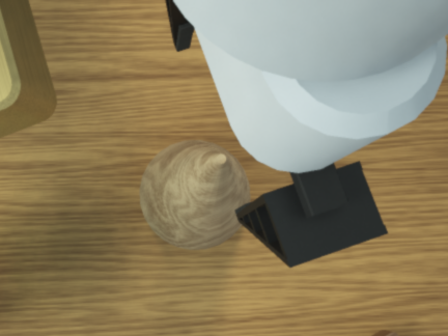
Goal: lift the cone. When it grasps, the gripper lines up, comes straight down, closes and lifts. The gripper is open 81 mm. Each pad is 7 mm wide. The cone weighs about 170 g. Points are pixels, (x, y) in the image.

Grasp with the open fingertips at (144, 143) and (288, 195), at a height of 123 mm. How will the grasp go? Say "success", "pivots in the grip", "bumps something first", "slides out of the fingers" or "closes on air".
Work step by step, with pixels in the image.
Way in: clear.
The fingers overlap it by 23 mm from their tips.
Width at the pads: 16 mm
Once gripped, the pads press on it about 15° from head-on.
Weight: about 170 g
Center of mass: (200, 187), 2 mm horizontally from the middle of where it's gripped
The pads can hold that.
Answer: success
